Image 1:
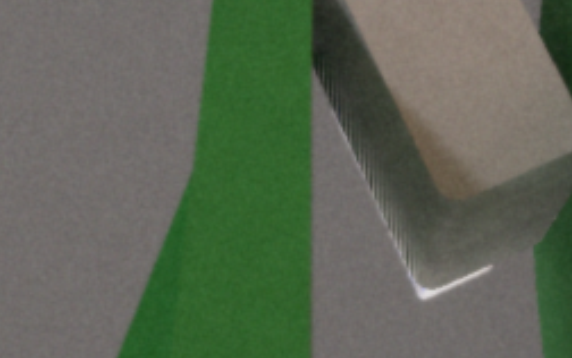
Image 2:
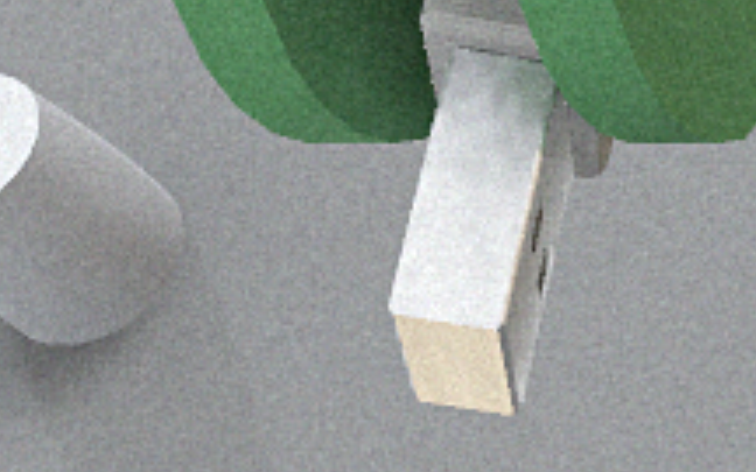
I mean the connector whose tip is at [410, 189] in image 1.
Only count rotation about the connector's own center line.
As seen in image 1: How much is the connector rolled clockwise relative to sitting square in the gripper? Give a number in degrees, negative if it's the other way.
-24
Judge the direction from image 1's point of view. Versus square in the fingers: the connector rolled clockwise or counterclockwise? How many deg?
counterclockwise, 24°
